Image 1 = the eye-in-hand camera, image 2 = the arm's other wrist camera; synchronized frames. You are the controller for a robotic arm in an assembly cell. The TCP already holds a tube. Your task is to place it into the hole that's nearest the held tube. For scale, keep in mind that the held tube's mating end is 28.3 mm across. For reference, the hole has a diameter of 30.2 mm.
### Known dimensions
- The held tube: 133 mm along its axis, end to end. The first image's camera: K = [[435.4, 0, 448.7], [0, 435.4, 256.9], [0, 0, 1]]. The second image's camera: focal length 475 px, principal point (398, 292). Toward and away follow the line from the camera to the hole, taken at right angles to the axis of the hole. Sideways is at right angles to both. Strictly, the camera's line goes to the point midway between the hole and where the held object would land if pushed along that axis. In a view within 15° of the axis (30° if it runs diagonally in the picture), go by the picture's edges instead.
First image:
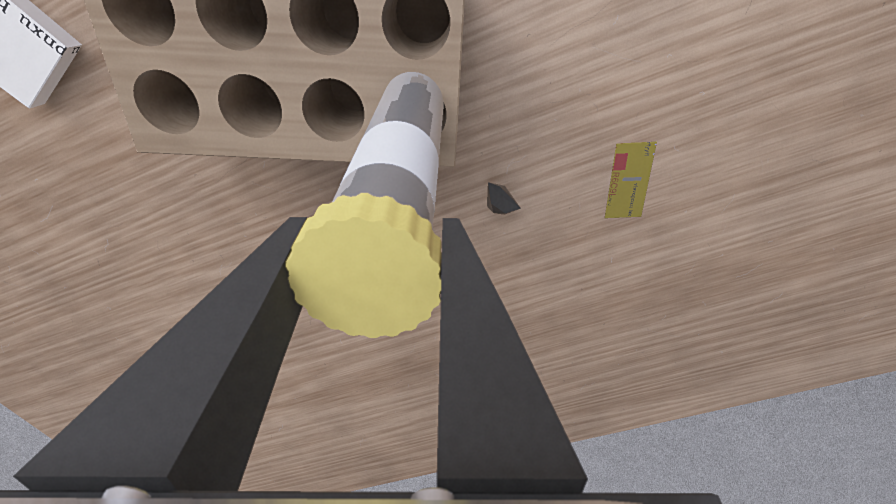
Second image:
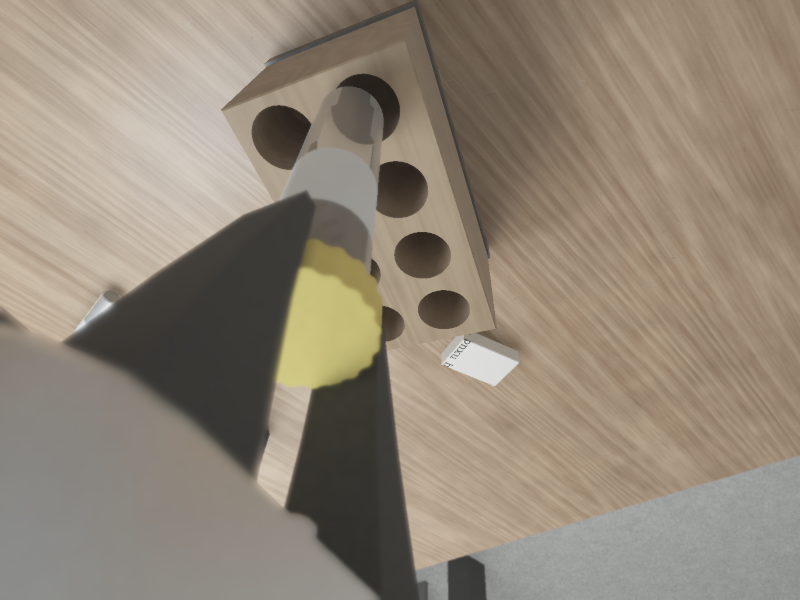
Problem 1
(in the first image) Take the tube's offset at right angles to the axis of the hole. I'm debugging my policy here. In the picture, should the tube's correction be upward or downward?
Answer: Downward

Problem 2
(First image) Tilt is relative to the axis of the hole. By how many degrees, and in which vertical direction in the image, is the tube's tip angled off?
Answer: 4° up

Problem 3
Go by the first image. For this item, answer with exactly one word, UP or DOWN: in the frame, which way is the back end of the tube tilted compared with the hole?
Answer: DOWN

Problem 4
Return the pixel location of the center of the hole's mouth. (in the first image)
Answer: (415, 115)

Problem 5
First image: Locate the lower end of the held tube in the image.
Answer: (413, 102)

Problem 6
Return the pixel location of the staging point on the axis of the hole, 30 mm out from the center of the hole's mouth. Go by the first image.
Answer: (410, 133)

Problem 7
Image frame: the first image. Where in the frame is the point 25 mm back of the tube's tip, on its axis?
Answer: (408, 121)

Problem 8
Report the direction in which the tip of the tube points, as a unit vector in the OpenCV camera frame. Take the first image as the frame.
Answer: [0.02, -0.59, 0.80]

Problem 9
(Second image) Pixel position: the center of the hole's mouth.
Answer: (365, 110)

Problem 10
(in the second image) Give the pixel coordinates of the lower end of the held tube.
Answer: (350, 120)

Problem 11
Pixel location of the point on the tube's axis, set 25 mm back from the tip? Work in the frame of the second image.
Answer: (345, 142)

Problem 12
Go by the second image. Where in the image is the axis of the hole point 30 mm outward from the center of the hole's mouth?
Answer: (355, 137)

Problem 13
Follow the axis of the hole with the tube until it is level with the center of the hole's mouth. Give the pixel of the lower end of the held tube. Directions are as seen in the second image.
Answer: (352, 117)

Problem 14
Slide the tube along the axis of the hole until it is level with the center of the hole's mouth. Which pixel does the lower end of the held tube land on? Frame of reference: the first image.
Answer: (414, 101)
